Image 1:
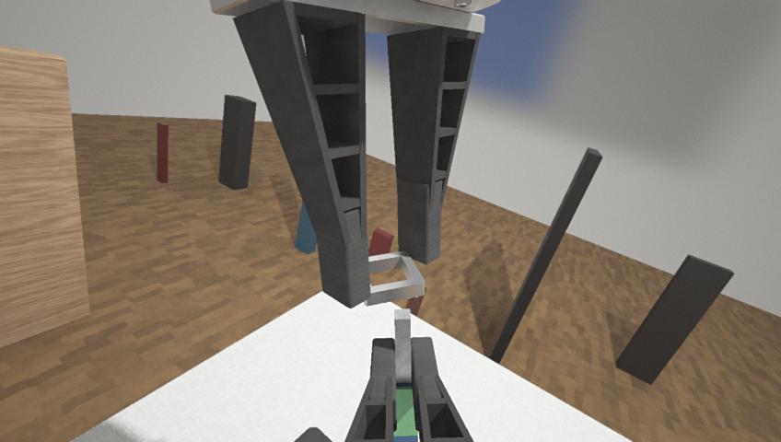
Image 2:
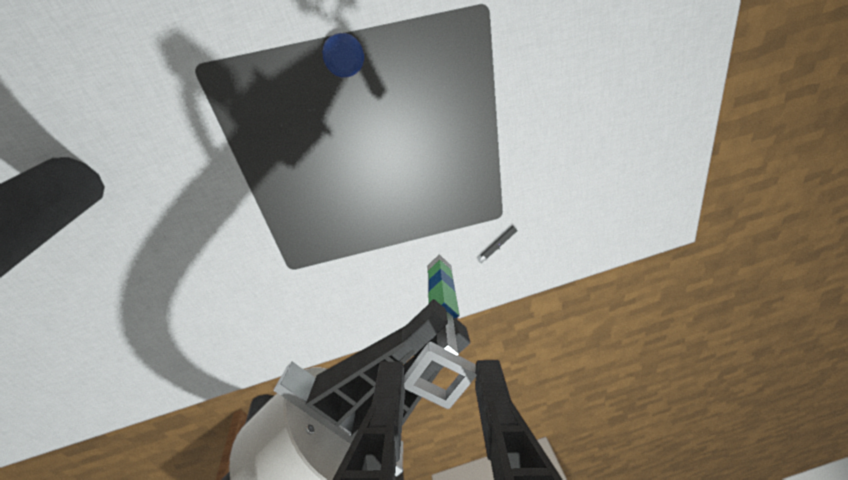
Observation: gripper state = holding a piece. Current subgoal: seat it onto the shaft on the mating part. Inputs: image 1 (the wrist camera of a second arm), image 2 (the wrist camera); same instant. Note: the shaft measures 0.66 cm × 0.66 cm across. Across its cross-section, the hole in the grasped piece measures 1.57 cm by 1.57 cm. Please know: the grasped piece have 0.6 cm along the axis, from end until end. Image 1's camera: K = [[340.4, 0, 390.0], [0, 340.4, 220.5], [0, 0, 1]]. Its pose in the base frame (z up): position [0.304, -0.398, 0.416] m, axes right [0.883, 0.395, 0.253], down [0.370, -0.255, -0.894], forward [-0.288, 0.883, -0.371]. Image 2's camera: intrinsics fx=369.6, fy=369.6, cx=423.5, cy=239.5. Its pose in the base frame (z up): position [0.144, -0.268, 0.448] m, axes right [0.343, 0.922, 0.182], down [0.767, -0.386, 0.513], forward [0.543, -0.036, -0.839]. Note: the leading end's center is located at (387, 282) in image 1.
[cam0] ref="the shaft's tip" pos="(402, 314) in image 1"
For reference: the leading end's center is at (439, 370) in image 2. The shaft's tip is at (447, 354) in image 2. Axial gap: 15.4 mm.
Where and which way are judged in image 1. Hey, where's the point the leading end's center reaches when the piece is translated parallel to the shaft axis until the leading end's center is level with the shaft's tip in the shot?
(388, 315)
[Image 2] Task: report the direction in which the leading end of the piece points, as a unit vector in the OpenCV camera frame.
[0.07, -0.39, 0.92]
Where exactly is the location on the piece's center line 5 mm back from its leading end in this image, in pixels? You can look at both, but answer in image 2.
(439, 379)
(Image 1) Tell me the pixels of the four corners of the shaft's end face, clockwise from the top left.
(393, 309), (409, 308), (410, 318), (394, 319)
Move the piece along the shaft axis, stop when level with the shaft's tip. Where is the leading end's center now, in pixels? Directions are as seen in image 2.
(438, 348)
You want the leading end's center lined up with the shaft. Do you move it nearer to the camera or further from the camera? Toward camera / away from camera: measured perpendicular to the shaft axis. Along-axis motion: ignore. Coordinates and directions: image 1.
further
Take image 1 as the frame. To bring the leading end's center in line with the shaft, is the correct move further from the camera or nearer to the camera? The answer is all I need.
further
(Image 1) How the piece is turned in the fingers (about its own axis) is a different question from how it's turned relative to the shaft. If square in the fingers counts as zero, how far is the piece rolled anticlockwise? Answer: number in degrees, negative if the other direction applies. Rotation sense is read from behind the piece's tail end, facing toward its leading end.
-31
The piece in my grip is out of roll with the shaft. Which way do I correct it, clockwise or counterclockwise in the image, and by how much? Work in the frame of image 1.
Clockwise, by 15°.
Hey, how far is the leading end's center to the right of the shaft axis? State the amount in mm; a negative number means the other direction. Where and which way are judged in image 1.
-5
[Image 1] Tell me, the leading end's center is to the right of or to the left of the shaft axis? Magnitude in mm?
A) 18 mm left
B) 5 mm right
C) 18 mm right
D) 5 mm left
D
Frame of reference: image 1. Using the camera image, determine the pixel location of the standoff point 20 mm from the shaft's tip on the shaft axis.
(401, 270)
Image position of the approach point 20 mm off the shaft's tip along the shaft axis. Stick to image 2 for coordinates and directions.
(450, 384)
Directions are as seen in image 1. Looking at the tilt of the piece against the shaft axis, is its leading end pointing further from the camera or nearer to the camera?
further
